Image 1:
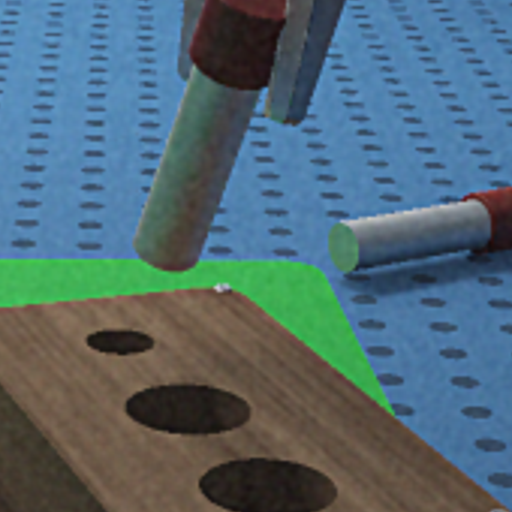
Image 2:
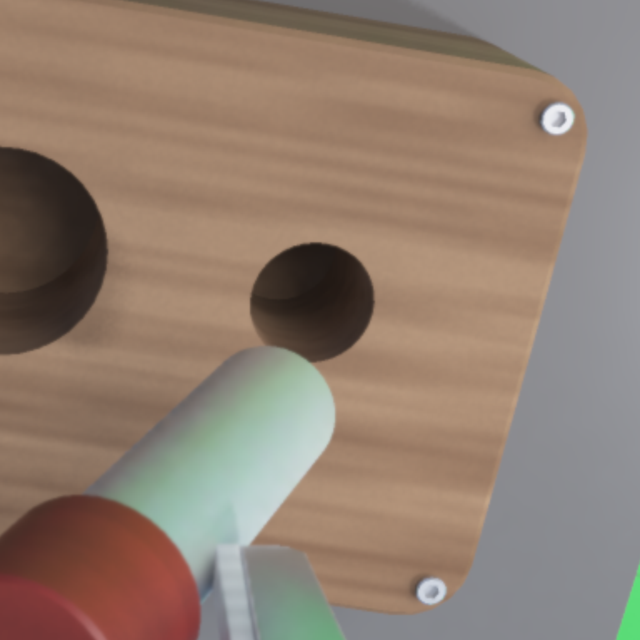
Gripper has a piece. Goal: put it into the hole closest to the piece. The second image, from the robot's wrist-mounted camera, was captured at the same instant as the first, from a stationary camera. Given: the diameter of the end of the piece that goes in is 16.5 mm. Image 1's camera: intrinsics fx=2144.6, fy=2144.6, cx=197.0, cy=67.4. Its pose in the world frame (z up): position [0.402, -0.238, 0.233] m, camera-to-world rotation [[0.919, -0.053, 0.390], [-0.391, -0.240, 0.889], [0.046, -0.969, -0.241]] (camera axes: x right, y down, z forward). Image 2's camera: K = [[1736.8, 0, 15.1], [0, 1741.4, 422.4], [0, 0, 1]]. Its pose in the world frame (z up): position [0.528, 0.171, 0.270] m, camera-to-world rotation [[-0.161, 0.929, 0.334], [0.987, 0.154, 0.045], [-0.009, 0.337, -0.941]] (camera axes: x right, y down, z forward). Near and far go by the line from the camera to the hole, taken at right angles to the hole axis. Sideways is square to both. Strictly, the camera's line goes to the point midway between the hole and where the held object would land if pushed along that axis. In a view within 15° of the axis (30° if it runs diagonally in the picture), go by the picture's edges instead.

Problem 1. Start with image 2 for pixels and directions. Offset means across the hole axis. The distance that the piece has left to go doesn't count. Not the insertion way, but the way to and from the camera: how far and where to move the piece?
1.9 mm closer to the camera
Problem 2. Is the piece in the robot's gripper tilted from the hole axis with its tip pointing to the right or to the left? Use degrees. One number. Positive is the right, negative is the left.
22
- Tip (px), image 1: (165, 249)
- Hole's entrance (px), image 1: (120, 341)
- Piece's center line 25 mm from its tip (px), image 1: (194, 169)
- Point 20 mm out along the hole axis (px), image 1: (123, 264)
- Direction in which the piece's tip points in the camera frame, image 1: [-0.28, 0.79, 0.54]
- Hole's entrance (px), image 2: (312, 303)
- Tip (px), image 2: (269, 409)
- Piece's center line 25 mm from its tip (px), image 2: (204, 481)
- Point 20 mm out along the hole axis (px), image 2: (336, 346)
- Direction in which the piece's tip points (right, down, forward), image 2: [0.42, -0.32, 0.85]
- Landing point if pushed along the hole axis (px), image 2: (246, 348)
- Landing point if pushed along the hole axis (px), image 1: (161, 349)
